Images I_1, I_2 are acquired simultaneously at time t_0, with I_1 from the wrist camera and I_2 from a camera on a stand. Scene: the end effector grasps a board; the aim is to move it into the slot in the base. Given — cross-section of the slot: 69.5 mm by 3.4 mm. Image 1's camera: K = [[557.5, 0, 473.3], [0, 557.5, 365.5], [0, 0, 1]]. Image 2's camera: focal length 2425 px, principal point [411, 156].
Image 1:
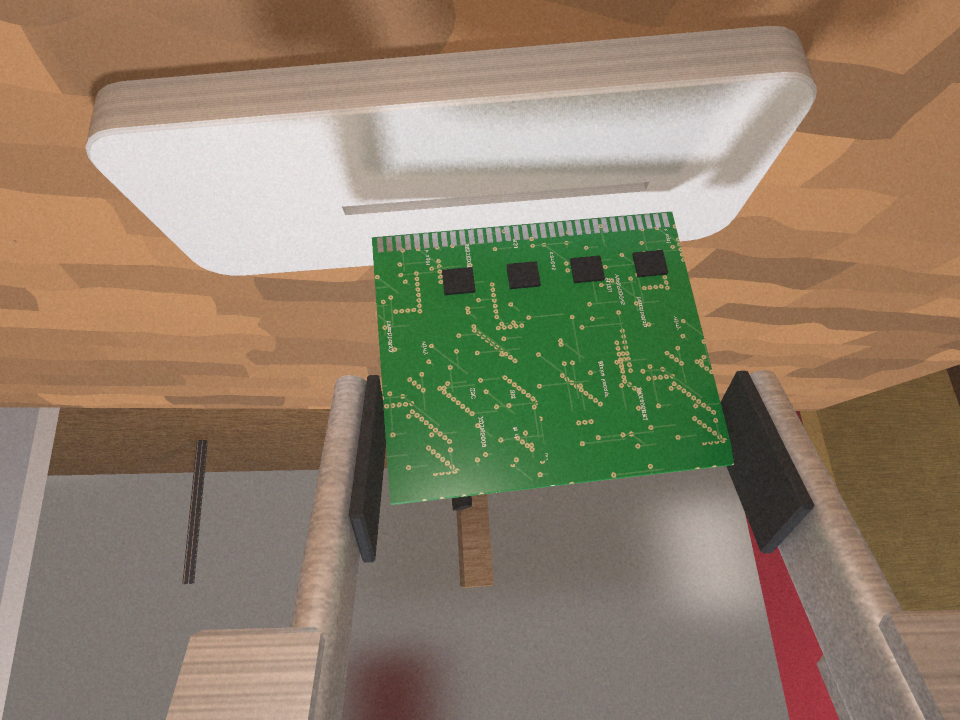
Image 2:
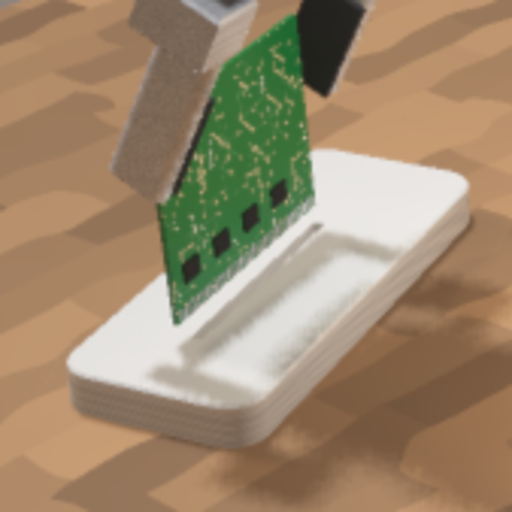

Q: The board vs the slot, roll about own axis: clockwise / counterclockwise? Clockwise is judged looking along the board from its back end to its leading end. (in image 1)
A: clockwise
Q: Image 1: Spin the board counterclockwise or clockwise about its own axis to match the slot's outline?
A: counterclockwise
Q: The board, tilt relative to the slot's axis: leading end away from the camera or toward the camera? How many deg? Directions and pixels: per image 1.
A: toward, 2 degrees
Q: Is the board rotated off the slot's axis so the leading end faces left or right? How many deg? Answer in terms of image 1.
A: left, 3 degrees
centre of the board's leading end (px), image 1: [524, 225]
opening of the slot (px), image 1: [494, 198]
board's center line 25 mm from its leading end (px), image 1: [540, 329]
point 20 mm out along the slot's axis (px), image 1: [501, 276]
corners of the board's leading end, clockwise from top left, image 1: [377, 236], [666, 211], [664, 215], [378, 239]
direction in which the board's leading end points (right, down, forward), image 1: [-0.12, -0.95, 0.29]
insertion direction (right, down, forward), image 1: [-0.06, -0.94, 0.33]
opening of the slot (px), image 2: [260, 278]
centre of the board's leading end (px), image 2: [247, 263]
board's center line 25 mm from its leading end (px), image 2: [237, 179]
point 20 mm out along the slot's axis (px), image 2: [256, 211]
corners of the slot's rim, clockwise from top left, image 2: [189, 337], [313, 221], [324, 224], [201, 340]
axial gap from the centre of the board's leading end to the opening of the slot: 7.5 mm
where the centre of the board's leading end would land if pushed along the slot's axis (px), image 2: [248, 288]
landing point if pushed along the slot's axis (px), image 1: [520, 197]
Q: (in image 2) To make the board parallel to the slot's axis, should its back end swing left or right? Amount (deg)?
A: right, 3 degrees
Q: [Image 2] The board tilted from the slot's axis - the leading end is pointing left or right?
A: right
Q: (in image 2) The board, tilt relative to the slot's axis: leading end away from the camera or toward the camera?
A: away
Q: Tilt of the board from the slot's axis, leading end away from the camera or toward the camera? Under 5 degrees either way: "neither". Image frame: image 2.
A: neither
